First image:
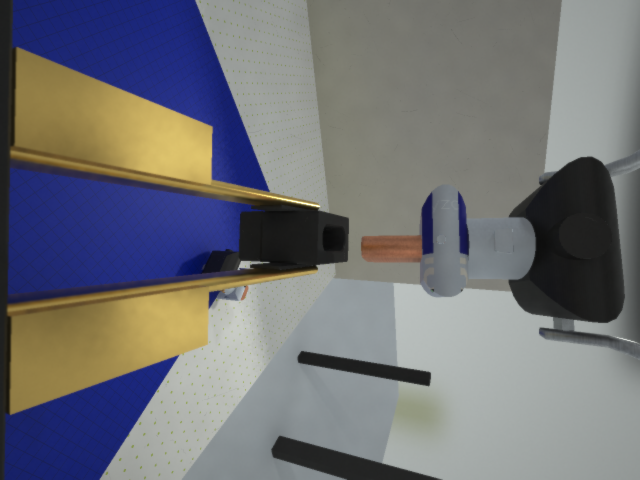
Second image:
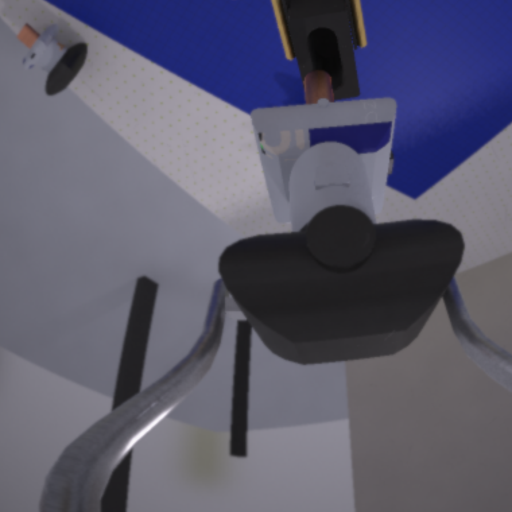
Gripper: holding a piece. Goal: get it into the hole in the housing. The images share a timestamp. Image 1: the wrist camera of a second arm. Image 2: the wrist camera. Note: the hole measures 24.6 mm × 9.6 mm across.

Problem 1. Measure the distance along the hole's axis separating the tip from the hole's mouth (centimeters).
1.03 cm
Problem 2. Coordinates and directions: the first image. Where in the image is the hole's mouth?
[334, 238]
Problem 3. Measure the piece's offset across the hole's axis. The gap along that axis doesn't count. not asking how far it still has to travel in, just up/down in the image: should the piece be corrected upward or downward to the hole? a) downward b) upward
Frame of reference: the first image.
b
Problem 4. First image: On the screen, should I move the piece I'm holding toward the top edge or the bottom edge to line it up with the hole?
top
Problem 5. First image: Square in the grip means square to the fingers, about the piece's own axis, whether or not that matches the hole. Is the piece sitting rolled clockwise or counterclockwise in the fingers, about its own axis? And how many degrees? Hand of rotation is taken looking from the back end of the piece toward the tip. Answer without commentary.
0°
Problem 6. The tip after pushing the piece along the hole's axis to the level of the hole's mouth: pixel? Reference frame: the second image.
[317, 76]
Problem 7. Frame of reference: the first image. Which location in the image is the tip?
[364, 249]
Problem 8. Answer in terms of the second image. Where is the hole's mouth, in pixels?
[326, 60]
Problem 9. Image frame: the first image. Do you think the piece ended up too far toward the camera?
No
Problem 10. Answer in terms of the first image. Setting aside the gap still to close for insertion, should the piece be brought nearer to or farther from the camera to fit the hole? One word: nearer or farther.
nearer
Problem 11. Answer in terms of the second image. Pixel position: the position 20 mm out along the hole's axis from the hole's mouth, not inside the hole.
[328, 98]
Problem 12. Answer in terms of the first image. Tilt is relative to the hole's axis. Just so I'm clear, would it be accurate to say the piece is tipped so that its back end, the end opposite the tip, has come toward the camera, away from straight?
No
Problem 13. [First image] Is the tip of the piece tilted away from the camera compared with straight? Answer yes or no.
no
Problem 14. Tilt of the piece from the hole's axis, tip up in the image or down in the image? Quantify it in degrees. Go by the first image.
down, 2°
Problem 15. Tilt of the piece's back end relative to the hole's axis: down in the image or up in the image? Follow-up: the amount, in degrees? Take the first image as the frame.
up, 2°
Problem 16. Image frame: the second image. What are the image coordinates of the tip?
[318, 95]
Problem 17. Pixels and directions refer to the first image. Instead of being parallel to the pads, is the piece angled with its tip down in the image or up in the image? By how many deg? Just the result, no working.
down, 3°
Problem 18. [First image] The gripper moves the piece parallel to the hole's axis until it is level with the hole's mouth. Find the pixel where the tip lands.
[339, 248]
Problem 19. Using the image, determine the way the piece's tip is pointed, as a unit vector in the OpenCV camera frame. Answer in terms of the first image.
[-0.97, 0.01, 0.24]
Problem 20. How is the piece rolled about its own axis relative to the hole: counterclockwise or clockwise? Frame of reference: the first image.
clockwise
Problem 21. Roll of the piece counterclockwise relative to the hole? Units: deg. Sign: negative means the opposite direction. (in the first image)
-8
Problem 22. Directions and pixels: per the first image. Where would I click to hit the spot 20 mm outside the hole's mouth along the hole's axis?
[386, 240]
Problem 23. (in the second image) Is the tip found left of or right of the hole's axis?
left
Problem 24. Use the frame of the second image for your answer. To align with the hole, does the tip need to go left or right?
right
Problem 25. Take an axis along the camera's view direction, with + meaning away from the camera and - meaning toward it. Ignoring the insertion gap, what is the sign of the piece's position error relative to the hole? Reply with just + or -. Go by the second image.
+
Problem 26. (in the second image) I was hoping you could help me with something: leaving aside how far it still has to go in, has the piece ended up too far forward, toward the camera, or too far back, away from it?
back
